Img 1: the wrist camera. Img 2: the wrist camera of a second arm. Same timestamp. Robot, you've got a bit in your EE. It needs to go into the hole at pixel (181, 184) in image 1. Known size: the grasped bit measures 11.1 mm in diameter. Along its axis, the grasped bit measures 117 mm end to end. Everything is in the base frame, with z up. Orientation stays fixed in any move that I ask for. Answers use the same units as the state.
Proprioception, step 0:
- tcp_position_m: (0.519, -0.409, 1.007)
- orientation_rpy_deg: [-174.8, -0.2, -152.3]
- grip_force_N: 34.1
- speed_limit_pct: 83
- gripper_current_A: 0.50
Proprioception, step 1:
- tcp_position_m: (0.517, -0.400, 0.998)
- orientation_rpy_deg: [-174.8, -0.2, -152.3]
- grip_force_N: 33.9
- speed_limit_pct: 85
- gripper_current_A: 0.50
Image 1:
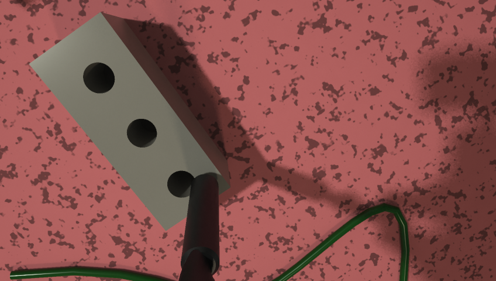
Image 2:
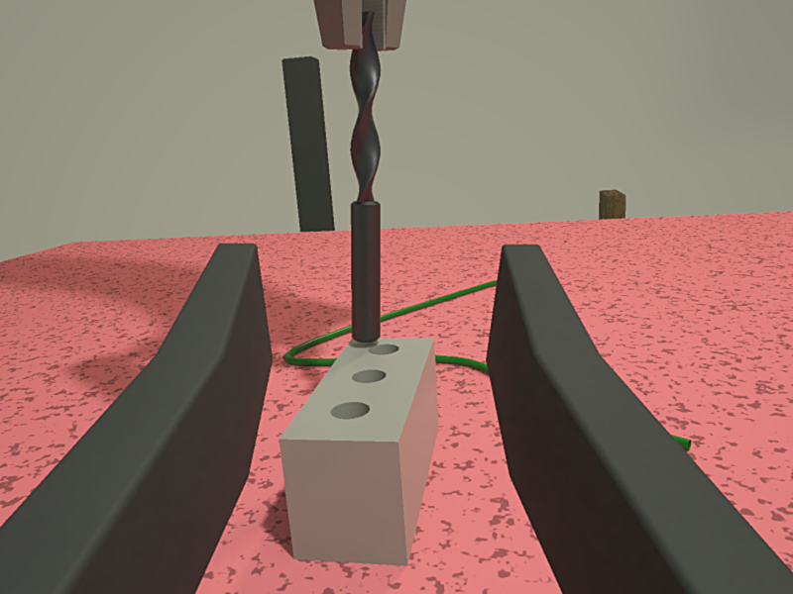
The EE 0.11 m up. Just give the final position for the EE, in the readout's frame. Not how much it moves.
(0.517, -0.400, 1.108)
